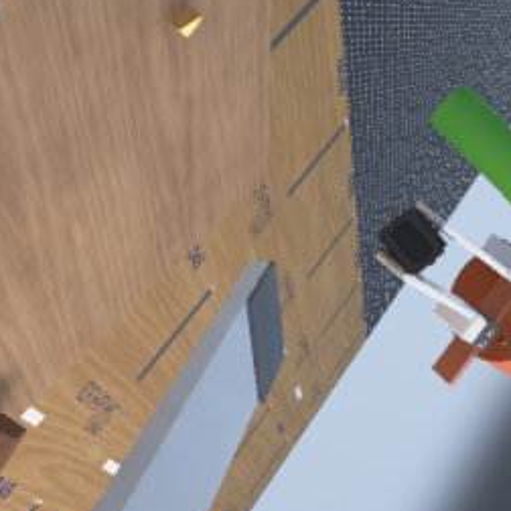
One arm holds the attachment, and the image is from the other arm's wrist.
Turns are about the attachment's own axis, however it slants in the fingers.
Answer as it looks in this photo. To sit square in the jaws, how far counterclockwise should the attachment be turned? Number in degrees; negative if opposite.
13
